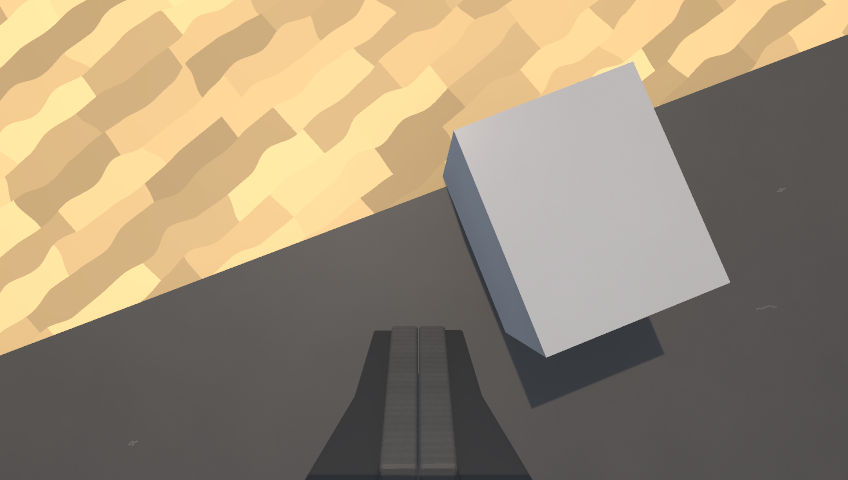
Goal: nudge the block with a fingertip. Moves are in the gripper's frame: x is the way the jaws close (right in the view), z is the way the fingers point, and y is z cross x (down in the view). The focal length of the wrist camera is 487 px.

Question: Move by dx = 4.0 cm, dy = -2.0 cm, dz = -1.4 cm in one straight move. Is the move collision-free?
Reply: No

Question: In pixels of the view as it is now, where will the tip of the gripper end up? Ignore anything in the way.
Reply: (607, 329)

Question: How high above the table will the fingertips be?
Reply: 5.6 cm
